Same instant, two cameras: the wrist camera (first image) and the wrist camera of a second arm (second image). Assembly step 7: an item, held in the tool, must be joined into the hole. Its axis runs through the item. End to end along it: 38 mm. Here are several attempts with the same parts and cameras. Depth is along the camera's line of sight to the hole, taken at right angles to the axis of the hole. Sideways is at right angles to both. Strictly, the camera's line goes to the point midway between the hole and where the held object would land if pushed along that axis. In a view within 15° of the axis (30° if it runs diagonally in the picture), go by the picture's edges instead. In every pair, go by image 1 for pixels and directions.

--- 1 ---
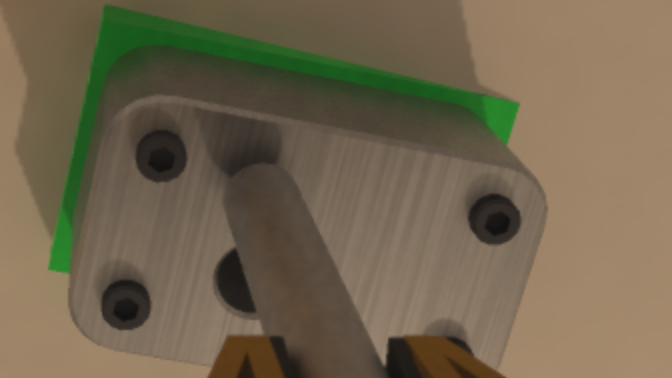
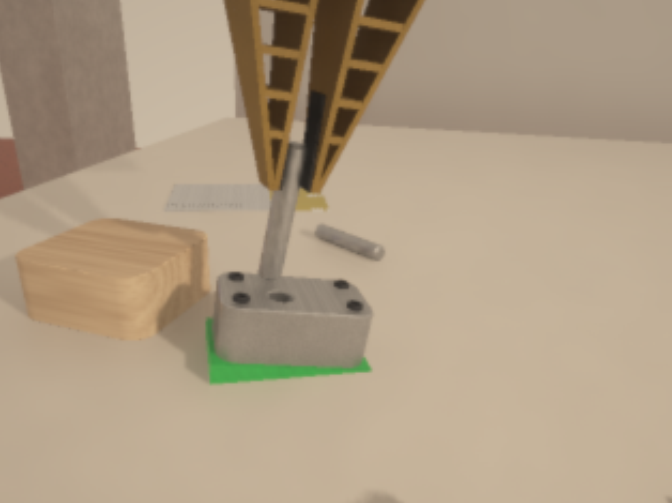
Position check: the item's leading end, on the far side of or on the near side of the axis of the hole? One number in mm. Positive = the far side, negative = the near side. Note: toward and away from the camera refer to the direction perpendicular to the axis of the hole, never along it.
-9.2
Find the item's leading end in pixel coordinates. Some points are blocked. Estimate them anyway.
(259, 193)
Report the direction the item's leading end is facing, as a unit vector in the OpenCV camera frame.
[-0.10, -0.26, 0.96]
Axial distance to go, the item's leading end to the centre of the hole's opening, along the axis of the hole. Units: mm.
1.7 mm

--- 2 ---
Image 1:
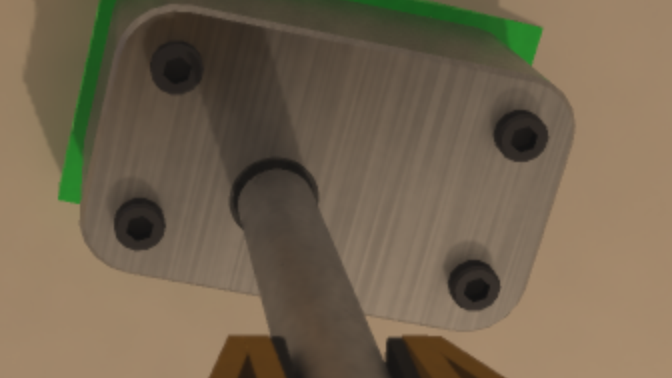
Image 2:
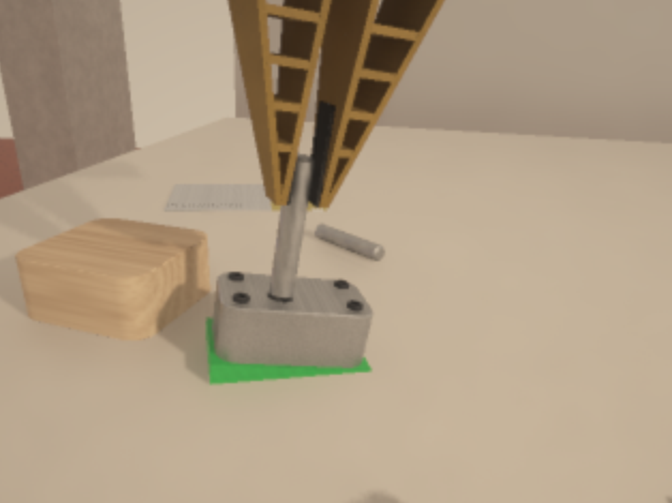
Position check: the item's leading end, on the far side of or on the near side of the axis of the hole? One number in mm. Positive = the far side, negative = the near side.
0.0
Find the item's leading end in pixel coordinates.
(274, 200)
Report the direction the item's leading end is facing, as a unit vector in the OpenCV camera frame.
[-0.05, -0.23, 0.97]
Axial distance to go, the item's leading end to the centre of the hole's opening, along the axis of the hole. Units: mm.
0.2 mm

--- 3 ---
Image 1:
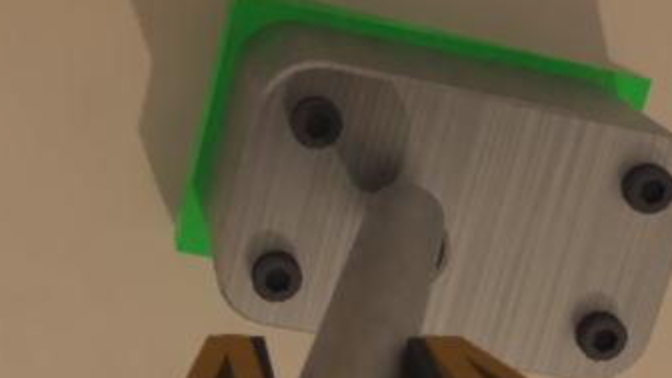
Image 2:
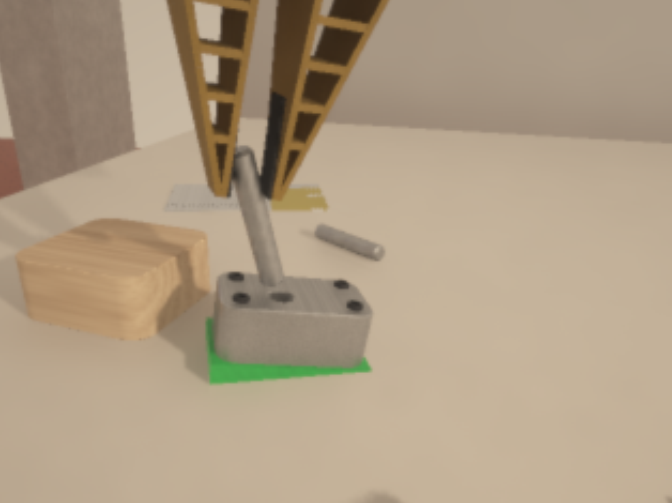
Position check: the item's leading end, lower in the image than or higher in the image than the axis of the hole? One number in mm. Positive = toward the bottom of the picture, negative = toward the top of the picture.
-4.6
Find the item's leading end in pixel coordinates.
(406, 215)
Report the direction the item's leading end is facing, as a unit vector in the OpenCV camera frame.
[0.32, -0.19, 0.93]
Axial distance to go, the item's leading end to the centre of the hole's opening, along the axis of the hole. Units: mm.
2.4 mm

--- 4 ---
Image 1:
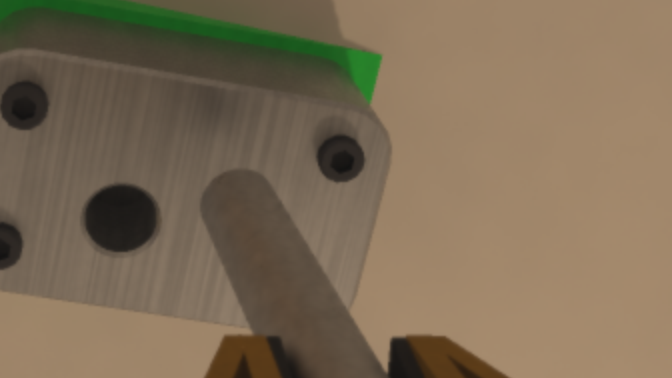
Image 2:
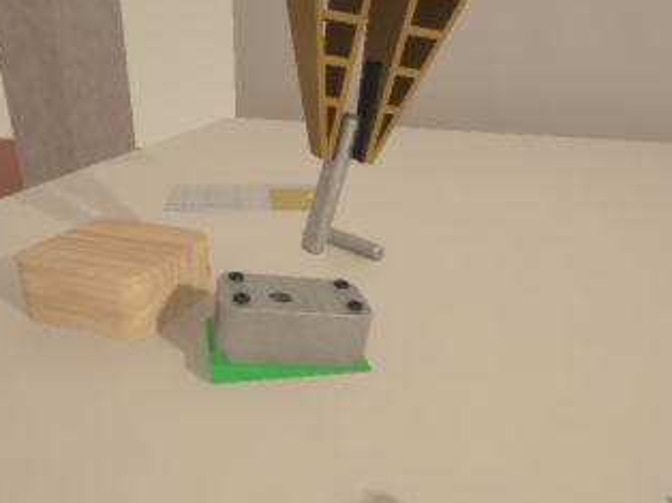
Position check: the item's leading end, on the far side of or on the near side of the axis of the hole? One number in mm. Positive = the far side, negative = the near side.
-5.7
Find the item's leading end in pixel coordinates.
(235, 199)
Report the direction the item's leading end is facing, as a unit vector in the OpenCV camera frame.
[-0.17, -0.24, 0.96]
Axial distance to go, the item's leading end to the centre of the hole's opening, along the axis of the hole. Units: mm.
10.8 mm

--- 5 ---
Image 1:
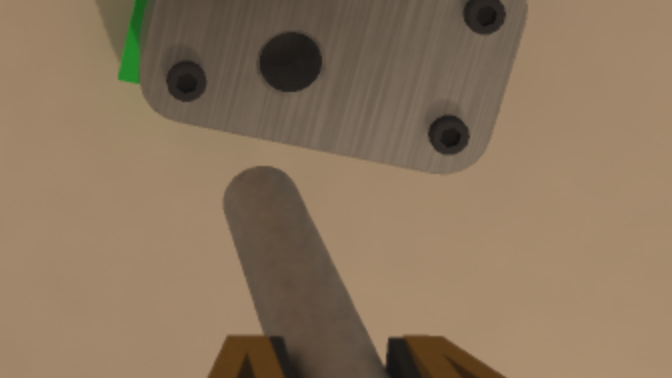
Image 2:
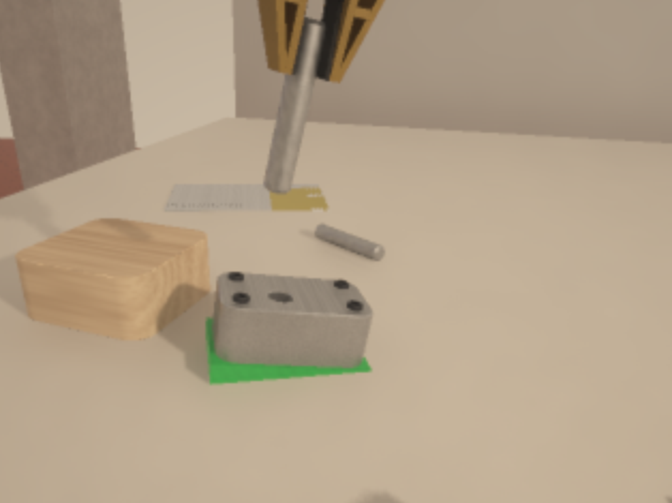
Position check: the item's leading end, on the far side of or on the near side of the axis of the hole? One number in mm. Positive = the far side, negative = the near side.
0.6
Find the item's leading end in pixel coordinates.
(258, 196)
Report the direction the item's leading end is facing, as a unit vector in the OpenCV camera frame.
[-0.10, -0.25, 0.96]
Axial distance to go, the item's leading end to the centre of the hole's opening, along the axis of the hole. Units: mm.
30.0 mm
